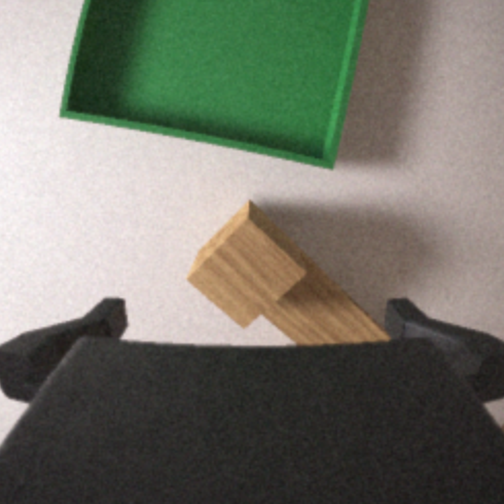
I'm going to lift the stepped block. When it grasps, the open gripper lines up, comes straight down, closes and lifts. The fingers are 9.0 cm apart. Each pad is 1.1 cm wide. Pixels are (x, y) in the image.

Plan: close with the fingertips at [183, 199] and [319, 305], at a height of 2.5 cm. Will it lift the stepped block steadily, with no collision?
Yes
